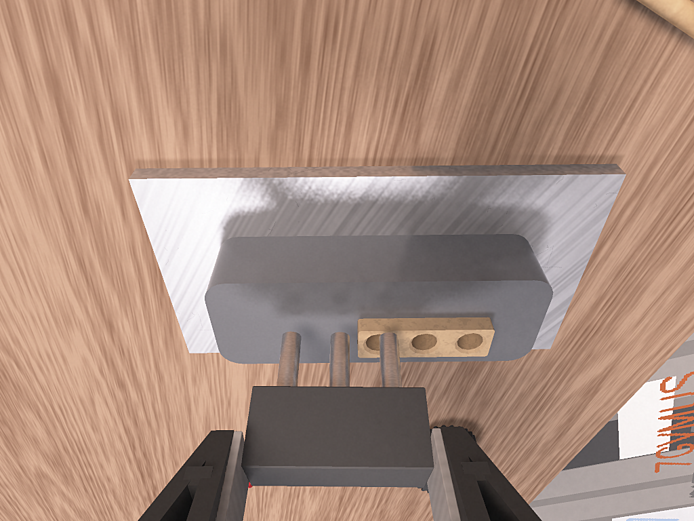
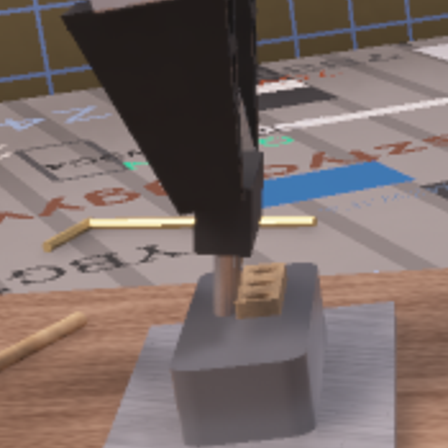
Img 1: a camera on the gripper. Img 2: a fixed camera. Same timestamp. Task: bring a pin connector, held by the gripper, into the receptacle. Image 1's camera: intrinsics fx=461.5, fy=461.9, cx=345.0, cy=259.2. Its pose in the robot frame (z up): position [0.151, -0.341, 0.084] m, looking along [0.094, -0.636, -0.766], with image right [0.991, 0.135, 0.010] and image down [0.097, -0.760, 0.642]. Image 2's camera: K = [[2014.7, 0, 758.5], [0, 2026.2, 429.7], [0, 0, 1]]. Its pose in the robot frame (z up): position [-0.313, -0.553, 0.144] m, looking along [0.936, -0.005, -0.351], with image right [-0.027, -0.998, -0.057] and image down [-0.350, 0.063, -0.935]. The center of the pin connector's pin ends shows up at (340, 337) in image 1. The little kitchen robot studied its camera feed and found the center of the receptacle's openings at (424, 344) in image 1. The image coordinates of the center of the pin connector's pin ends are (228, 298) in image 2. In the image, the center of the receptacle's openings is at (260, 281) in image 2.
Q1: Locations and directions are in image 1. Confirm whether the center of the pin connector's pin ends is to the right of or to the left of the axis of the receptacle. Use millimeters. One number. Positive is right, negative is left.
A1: -21.2
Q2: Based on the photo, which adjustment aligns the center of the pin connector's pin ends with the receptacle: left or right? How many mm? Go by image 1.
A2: 21.2 mm right
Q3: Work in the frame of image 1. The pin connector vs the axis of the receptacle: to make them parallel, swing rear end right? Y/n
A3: yes
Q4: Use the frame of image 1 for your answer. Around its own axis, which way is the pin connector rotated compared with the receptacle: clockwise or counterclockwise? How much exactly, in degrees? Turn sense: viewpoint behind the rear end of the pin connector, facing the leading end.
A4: 0.7° clockwise
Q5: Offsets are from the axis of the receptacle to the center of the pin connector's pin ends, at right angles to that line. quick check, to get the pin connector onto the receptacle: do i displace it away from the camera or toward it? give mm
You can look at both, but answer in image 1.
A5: away from the camera, 8.5 mm
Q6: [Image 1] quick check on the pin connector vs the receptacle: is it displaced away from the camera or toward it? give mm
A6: toward the camera, 8.5 mm
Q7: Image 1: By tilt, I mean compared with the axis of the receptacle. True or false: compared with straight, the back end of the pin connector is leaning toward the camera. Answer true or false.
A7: false
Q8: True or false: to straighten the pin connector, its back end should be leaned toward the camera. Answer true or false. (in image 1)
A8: true
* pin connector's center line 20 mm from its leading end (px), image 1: (338, 416)
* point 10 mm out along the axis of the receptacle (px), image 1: (430, 376)
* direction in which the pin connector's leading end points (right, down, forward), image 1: [0.01, -0.76, 0.65]
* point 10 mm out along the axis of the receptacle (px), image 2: (255, 243)
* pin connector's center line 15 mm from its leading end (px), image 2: (229, 239)
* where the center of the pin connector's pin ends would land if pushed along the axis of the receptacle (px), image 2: (229, 308)
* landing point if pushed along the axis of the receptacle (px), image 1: (340, 329)
